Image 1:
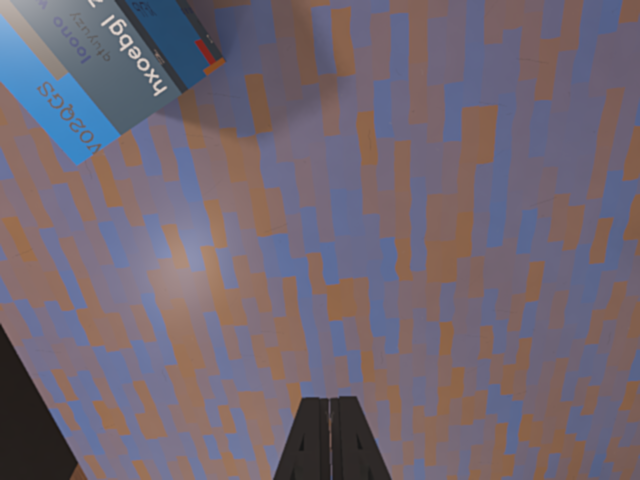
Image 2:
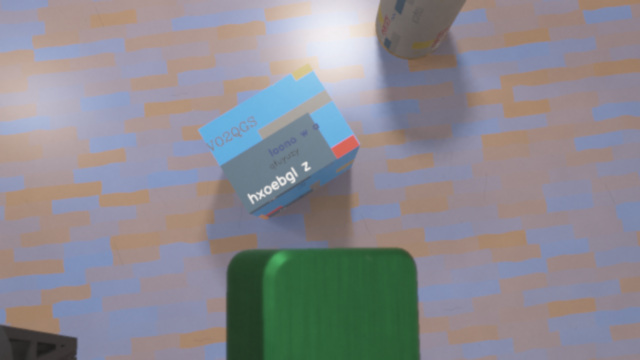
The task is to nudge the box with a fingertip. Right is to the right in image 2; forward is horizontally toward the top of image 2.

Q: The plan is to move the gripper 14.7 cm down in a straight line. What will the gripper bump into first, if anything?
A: Nothing
